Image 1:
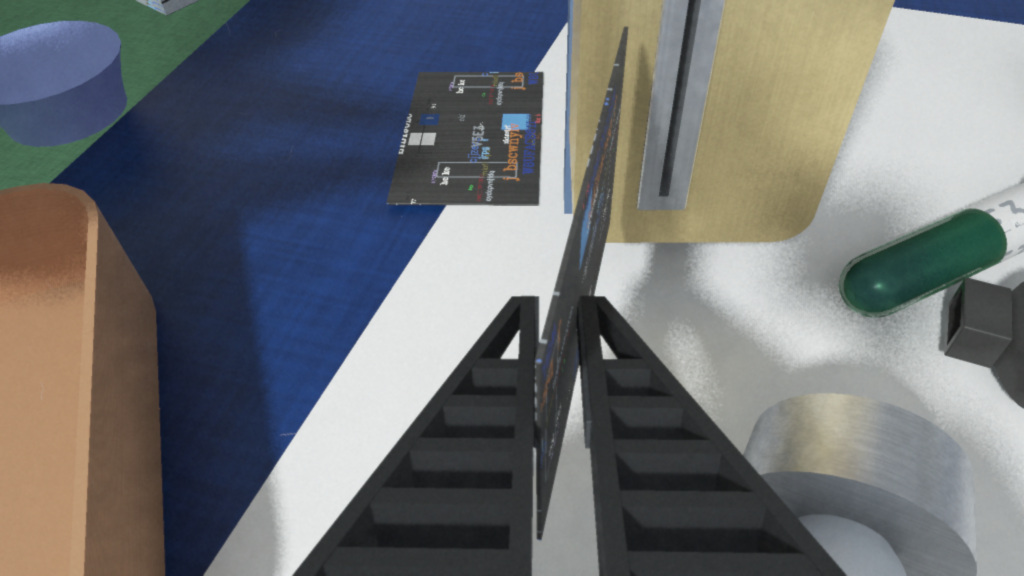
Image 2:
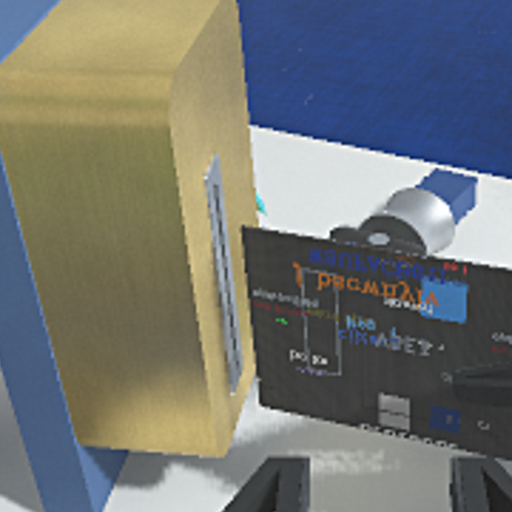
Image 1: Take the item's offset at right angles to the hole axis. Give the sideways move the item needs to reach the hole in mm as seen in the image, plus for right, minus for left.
+15.0 mm

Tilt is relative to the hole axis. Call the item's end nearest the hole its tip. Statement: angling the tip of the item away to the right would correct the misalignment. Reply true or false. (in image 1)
false

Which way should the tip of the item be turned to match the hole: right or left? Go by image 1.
Left

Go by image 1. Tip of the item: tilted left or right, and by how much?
Right by 11°
